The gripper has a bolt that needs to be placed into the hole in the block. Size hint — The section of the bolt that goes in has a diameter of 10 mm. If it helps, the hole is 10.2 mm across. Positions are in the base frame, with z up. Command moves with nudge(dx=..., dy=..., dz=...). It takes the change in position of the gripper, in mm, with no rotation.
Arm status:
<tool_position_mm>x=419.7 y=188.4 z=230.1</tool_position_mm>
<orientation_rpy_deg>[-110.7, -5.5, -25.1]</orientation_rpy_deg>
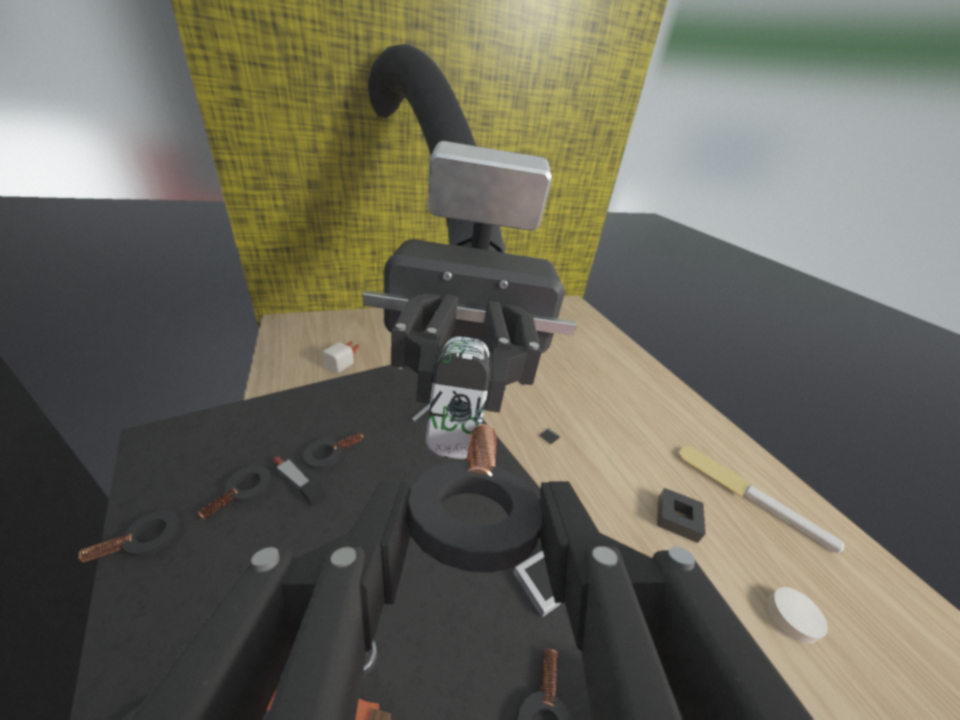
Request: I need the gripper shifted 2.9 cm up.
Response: nudge(dx=0.0, dy=0.0, dz=29.0)
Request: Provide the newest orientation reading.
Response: [-110.7, -5.5, -25.1]
